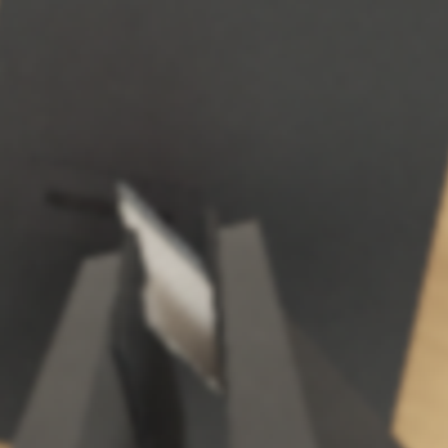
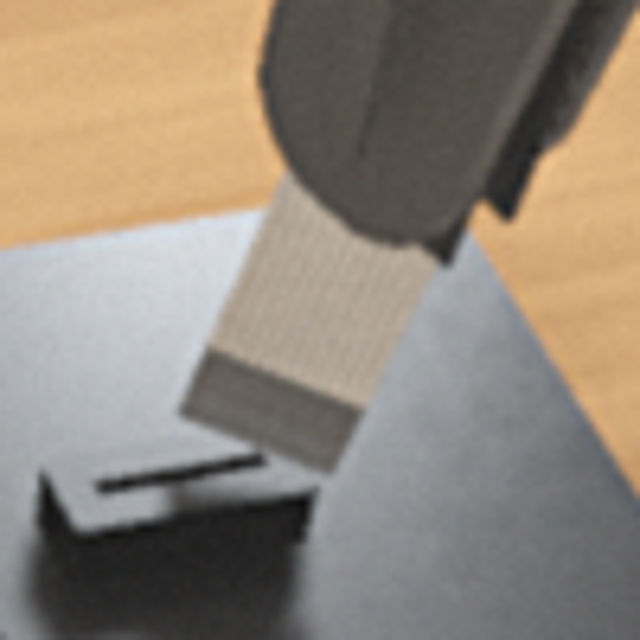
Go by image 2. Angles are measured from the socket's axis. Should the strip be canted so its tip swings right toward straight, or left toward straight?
Right
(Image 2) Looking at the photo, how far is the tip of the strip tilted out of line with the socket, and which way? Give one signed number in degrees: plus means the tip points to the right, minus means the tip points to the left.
-9.5°
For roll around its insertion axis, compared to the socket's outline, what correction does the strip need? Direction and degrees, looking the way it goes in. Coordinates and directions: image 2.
Counterclockwise 34.8°
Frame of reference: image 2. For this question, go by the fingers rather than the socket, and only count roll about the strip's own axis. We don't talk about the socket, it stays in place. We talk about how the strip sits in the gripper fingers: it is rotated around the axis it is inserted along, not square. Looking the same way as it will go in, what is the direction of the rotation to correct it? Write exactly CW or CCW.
CW
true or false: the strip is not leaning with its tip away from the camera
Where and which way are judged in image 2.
false
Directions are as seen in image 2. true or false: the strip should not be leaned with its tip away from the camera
true
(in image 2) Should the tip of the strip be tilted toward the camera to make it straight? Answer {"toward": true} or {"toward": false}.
{"toward": true}
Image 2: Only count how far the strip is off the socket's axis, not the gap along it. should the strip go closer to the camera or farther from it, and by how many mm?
closer to the camera, 3 mm
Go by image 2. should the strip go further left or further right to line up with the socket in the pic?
further left
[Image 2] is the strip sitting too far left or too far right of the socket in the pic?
too far right
